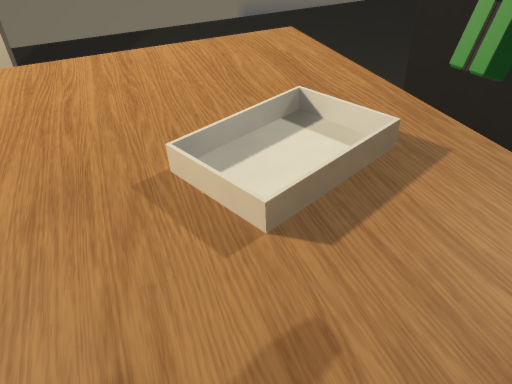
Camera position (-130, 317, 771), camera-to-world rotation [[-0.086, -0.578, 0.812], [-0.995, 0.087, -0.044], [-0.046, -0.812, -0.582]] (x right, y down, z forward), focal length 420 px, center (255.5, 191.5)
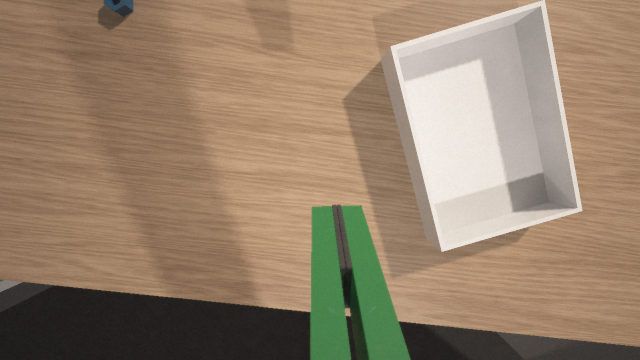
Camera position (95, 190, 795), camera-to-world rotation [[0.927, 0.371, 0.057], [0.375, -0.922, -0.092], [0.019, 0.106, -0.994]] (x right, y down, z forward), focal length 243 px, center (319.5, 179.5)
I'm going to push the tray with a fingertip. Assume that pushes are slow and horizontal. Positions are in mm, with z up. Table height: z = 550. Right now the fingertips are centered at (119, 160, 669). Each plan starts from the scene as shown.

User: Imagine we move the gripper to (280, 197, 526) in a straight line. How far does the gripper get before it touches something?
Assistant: About 130 mm

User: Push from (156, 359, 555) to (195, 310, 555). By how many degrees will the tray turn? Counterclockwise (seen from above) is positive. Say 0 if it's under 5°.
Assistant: 0

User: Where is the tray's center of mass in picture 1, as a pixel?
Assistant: (285, 150)

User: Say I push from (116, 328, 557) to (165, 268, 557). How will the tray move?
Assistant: It slides, and turns counterclockwise by about 20° (seen from above).

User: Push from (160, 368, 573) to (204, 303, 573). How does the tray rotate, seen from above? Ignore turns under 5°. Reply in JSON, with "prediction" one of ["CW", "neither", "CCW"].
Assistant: {"prediction": "neither"}

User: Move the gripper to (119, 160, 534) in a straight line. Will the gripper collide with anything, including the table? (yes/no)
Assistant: yes

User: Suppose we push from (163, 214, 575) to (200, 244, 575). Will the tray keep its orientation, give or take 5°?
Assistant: Yes

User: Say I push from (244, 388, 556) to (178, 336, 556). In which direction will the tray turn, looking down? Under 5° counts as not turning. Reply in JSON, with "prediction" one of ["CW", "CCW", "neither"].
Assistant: {"prediction": "CCW"}

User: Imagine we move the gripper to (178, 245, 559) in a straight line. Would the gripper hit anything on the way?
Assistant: Yes

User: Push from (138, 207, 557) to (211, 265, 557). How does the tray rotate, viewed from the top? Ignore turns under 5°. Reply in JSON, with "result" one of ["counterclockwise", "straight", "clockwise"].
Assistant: {"result": "clockwise"}

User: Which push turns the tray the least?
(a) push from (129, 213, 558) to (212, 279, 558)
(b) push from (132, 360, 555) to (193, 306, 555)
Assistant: (b)

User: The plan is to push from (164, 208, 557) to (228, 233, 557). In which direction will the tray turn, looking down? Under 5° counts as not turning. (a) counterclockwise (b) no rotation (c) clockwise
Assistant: a

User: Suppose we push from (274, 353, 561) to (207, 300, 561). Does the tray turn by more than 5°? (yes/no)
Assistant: yes

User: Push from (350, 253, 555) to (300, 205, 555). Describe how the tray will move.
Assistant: It slides, and turns clockwise by about 25° (seen from above).

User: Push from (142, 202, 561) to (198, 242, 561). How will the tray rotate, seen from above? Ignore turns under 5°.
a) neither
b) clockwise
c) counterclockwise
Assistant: a
